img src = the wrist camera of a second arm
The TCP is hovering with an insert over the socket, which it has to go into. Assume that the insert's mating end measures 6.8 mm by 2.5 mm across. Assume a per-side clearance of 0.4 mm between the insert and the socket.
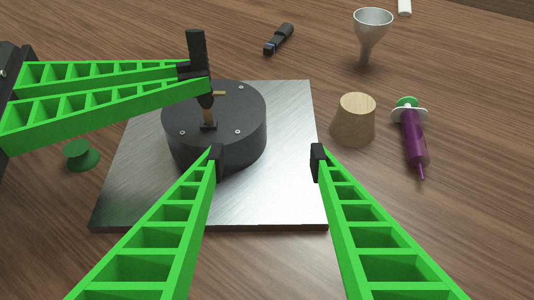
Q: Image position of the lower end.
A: [209, 124]

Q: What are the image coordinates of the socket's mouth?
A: [208, 123]

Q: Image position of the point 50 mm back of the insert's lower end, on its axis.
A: [200, 66]

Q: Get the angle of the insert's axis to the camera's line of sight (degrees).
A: 51°

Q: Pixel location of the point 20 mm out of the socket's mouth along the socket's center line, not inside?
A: [204, 103]

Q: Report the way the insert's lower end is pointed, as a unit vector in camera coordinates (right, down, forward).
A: [0.01, 0.72, 0.69]

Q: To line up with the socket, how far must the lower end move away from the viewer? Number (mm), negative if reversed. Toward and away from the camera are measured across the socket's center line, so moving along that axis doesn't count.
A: 1.2

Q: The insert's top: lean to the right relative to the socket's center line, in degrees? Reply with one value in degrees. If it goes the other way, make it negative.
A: 1

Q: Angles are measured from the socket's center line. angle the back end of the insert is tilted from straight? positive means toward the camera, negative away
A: -3°

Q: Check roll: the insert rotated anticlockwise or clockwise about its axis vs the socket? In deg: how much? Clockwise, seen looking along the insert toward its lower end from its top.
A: Unclear from this view: probably between 22° clockwise and 18° anticlockwise. I'd look again from closer, or from another side.

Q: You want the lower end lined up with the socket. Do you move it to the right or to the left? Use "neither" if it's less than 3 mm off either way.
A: neither
